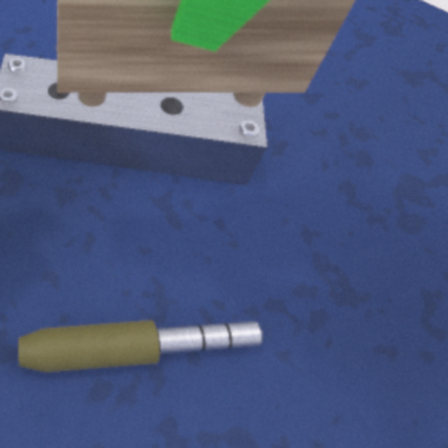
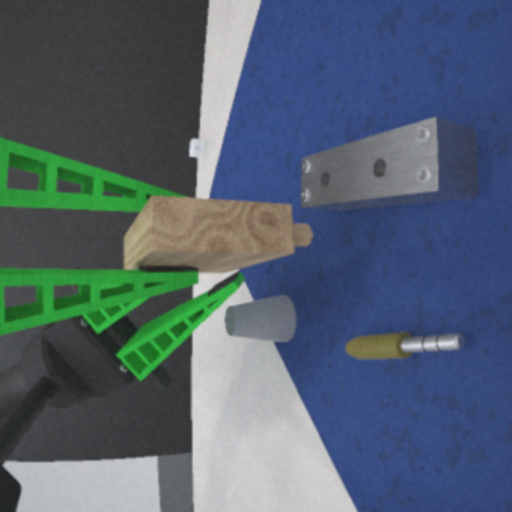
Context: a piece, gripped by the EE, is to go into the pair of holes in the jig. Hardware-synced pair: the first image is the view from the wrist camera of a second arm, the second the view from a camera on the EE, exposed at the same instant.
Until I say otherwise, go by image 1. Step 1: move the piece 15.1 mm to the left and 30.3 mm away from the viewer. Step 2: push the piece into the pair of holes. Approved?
Not yet. Roll the piece 10° clockwise, as seen from its rear end. Then make that move, and guide it straight in.

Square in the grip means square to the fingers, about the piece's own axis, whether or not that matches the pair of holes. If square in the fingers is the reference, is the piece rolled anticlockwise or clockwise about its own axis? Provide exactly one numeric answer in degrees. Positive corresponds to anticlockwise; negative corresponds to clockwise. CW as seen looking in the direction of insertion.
10
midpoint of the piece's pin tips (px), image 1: [169, 97]
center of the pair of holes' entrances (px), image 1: [114, 98]
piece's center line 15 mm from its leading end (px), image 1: [180, 55]
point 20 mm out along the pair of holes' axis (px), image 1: [120, 57]
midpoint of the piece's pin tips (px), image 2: [278, 245]
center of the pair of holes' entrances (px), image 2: [350, 174]
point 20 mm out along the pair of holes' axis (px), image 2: [310, 168]
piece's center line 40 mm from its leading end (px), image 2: [165, 242]
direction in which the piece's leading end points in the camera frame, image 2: [0.91, 0.03, 0.41]
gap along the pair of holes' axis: 39.8 mm
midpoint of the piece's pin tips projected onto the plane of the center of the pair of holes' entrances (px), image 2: [367, 248]
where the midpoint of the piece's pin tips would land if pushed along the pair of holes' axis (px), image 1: [147, 182]
